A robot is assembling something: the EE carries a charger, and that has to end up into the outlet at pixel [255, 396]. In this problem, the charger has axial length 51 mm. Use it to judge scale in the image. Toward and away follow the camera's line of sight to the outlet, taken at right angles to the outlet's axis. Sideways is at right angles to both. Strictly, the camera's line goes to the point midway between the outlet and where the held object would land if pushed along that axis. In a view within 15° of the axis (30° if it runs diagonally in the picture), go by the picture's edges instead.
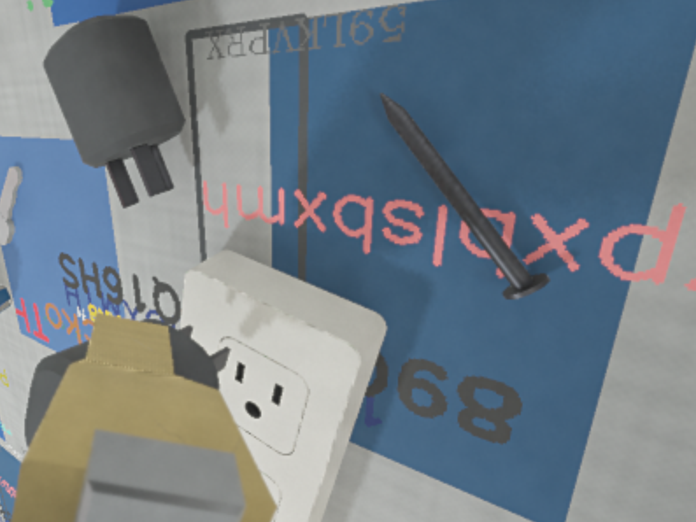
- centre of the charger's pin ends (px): (203, 361)
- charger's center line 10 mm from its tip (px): (182, 372)
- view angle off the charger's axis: 39°
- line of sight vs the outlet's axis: 49°
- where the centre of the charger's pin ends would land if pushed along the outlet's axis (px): (227, 341)
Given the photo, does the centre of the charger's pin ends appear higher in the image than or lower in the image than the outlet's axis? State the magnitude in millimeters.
17 mm higher
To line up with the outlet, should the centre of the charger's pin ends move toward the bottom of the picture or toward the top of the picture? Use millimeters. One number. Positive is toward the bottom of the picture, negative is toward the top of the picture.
17
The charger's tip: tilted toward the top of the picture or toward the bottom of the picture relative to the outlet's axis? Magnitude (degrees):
5° down
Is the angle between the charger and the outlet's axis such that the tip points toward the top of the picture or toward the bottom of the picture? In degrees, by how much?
5° down
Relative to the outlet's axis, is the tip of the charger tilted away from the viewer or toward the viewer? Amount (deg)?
12° away
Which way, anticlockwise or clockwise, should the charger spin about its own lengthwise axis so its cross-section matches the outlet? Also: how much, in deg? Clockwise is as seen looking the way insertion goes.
2° anticlockwise
